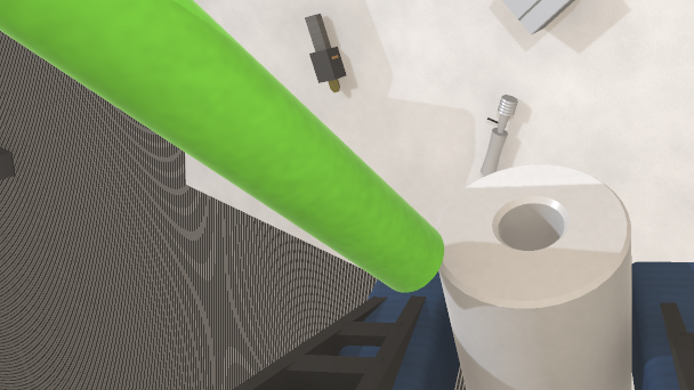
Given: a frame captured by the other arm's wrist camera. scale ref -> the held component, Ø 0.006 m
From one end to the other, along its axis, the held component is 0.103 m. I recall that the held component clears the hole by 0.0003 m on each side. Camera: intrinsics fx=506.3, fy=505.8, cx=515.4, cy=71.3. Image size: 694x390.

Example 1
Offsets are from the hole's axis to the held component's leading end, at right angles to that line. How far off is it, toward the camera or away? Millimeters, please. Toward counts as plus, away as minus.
+2.9 mm

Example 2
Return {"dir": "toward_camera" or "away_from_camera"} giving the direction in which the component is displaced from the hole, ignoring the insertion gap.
{"dir": "toward_camera"}

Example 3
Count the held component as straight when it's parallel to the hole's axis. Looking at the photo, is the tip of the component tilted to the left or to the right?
To the right.

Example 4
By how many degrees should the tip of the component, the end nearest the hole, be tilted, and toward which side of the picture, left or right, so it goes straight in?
17° to the left

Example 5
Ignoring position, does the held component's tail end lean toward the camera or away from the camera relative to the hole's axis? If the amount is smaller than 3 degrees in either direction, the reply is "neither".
toward

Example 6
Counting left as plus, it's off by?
11.2 mm

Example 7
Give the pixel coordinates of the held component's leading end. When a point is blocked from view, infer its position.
(413, 257)

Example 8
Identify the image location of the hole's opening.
(530, 221)

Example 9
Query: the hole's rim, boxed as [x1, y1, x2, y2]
[497, 199, 564, 246]

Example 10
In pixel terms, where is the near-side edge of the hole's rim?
(538, 245)

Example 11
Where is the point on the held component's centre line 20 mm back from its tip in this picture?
(260, 135)

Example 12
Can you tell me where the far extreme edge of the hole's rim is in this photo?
(523, 200)

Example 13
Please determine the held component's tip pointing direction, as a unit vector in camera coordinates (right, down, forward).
[0.32, 0.63, 0.71]

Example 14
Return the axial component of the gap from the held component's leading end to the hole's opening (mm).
1.6

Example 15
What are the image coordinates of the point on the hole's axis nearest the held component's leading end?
(529, 208)

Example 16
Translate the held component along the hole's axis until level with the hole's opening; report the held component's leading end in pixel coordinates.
(416, 270)
